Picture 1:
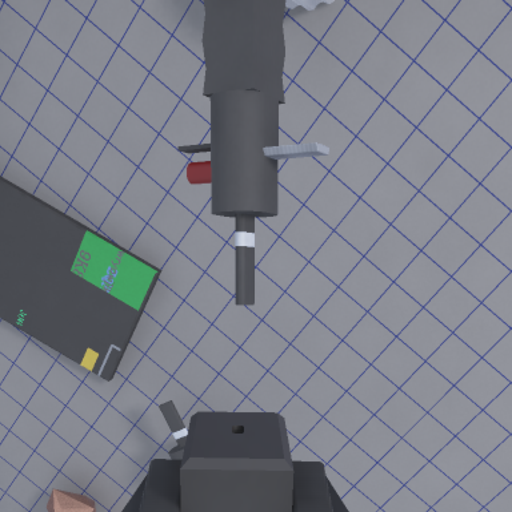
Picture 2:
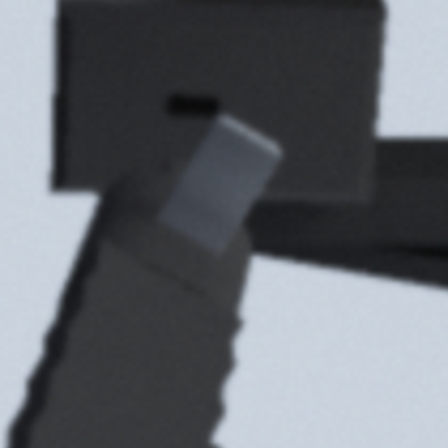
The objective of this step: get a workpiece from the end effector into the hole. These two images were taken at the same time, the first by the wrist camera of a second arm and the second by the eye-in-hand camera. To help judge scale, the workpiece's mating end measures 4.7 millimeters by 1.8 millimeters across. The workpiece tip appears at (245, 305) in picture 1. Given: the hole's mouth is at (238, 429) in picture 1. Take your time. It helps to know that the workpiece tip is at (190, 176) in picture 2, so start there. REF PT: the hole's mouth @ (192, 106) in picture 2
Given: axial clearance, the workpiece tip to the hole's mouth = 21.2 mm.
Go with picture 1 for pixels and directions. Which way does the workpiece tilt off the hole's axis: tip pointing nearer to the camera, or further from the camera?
nearer

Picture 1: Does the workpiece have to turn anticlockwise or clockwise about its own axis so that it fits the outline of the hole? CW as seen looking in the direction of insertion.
anticlockwise

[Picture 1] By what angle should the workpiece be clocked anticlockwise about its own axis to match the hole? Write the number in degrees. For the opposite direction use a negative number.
27

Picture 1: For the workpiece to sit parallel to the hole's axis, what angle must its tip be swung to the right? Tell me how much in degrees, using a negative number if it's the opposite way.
-1

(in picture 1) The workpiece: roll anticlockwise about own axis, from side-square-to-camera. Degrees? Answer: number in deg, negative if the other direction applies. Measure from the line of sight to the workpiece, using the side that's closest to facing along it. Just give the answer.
-27

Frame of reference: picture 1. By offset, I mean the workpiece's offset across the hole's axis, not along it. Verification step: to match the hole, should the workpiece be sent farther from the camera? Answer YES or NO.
NO

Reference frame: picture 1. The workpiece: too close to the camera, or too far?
Too far

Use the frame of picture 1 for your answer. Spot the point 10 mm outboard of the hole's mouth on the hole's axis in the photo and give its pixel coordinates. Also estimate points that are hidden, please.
(238, 372)

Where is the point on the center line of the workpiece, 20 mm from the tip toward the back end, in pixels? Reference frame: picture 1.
(244, 176)

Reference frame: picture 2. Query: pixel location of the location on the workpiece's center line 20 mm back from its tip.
(162, 269)

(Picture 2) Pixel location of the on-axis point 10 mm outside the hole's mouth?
(195, 142)

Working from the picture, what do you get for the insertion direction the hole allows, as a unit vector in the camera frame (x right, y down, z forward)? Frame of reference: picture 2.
[0.03, -0.45, 0.89]

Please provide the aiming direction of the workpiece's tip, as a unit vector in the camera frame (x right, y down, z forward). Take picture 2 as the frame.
[0.16, -0.45, 0.88]

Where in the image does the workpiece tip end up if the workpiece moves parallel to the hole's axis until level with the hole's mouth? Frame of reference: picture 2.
(183, 96)

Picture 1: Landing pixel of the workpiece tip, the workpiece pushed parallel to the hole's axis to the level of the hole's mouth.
(242, 428)
